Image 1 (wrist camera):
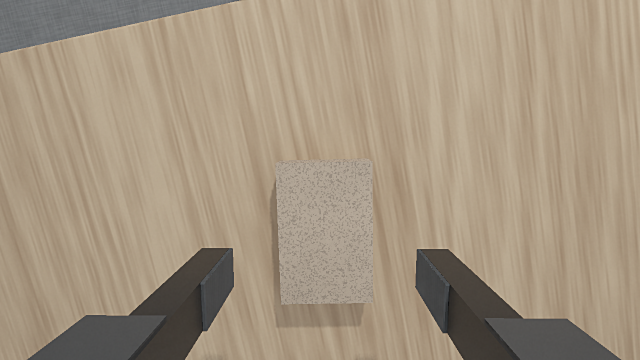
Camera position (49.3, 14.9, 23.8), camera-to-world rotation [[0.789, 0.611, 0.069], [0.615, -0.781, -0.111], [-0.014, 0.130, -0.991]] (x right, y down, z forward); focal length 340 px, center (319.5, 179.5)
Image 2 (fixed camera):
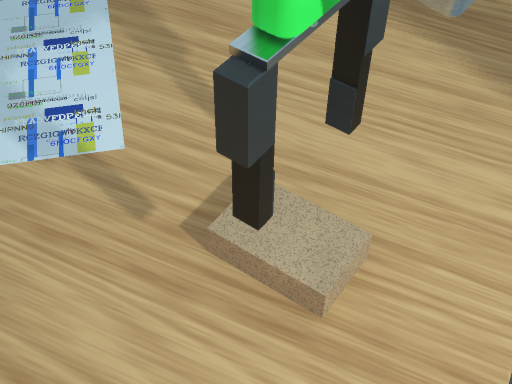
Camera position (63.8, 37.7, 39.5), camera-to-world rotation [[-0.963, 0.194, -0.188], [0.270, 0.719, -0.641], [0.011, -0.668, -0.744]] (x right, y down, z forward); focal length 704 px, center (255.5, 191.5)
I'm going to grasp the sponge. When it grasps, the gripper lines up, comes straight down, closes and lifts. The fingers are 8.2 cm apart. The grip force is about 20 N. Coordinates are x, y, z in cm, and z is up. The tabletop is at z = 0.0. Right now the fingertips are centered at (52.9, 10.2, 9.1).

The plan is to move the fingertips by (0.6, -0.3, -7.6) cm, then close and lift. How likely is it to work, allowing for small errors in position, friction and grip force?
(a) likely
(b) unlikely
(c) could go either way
a
